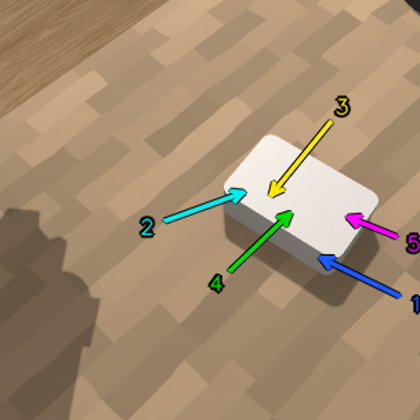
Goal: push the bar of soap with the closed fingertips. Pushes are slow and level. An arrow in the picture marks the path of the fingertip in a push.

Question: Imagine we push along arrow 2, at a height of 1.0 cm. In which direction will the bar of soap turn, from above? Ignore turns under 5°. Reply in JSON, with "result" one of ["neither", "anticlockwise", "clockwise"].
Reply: {"result": "clockwise"}
